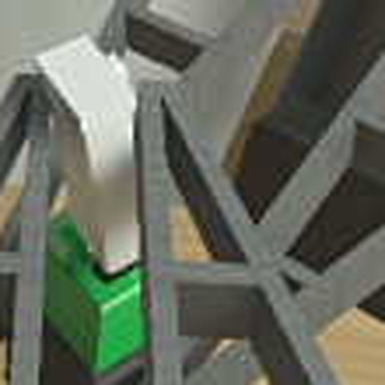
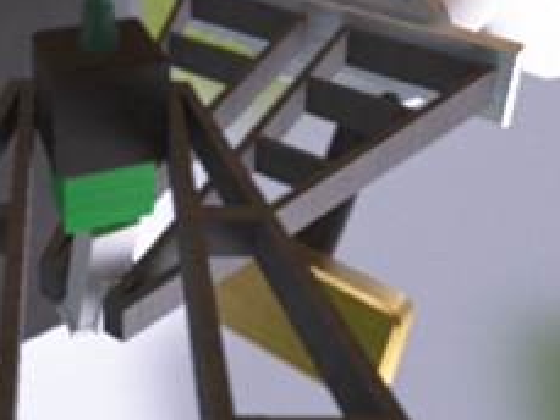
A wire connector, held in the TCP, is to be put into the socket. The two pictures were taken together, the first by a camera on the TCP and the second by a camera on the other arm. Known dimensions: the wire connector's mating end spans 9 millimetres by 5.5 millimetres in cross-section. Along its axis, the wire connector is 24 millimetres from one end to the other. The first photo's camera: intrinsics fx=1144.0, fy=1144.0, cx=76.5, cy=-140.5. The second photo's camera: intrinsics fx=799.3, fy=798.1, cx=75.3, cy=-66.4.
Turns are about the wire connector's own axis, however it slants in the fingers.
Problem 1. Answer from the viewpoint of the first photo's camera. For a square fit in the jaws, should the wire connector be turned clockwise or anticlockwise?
Clockwise
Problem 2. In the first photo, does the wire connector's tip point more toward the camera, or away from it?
Away
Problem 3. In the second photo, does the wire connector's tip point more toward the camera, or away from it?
Toward
